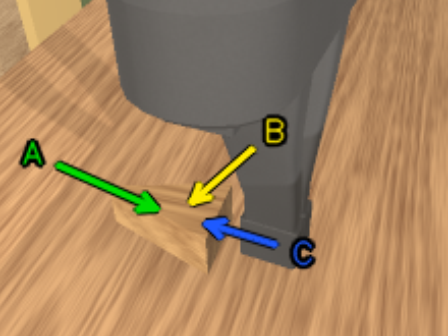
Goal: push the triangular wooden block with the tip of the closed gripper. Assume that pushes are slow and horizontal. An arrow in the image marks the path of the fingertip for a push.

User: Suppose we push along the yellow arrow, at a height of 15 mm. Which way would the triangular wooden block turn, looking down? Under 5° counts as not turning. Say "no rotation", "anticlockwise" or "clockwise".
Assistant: clockwise
